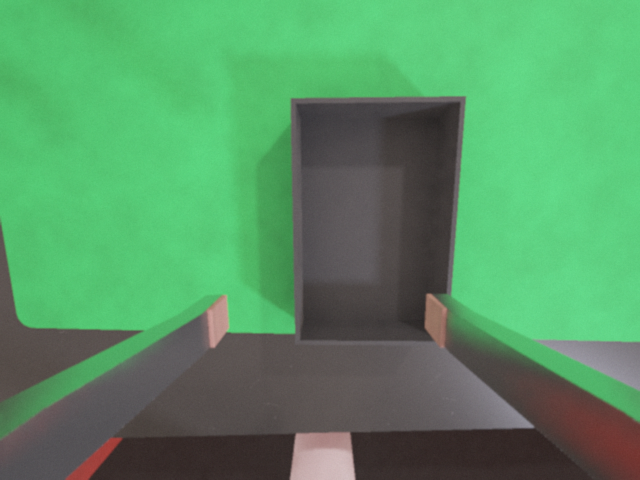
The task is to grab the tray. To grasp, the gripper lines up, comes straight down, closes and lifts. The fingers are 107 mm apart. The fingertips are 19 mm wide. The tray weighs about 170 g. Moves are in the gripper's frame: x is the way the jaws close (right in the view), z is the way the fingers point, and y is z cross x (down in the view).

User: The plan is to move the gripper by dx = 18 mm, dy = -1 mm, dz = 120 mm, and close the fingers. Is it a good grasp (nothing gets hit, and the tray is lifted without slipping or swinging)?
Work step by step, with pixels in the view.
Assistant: Open fingertips: [289, 260] and [398, 259]
Their height above the table: 7 mm
Way in: clear.
The fingers overlap it by 37 mm from their tips.
Width at the pads: 5 mm
Once gripped, the pads press on it head-on.
Weight: about 170 g
Center of mass: [368, 226], 74 mm horizontally from the middle of where it's gripped
The pads can hold that.
Answer: Yes.
